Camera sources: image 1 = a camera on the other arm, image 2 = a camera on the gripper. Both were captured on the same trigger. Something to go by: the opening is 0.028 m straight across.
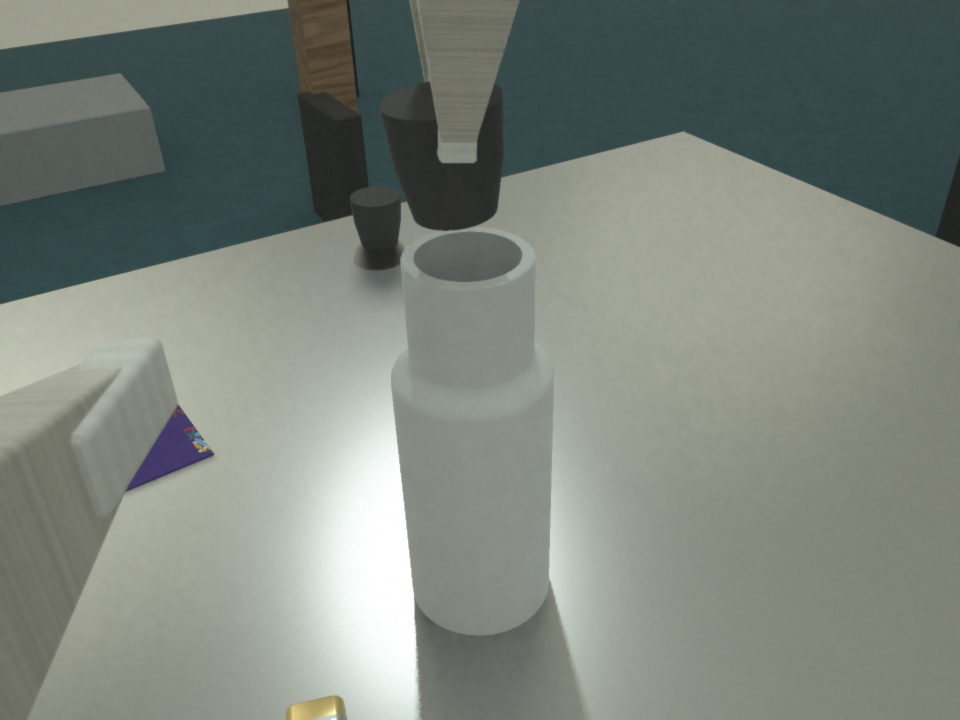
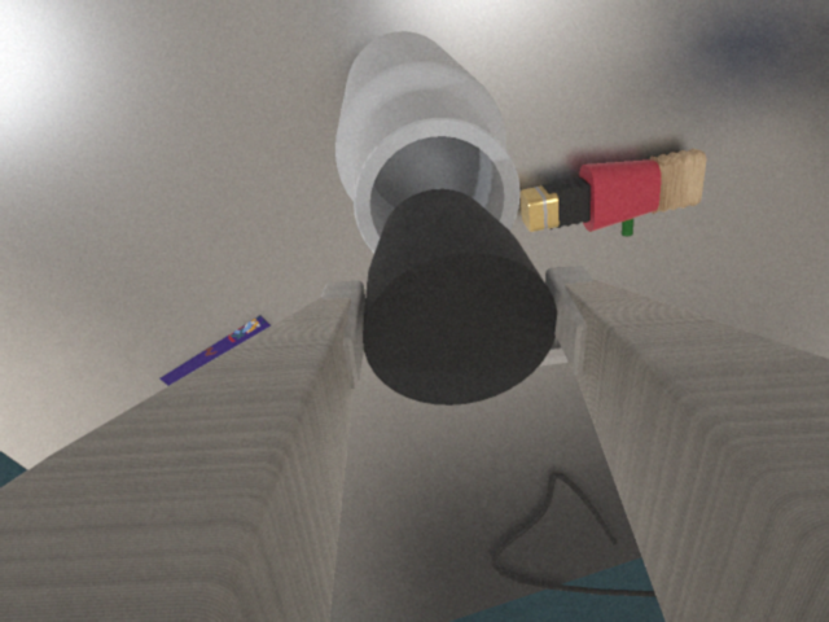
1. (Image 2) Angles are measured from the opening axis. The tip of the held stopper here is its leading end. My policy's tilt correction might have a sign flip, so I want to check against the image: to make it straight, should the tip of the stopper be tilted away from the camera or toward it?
The tip should be tilted away from the camera.

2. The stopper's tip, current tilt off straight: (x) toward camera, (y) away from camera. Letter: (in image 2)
x

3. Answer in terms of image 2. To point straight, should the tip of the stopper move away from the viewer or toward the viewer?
away

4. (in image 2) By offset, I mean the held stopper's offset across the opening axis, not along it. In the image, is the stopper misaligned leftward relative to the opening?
Yes

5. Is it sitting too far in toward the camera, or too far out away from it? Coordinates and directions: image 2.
Too far out away from it

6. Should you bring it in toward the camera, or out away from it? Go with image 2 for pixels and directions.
In toward the camera

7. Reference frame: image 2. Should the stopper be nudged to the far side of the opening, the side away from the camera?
No
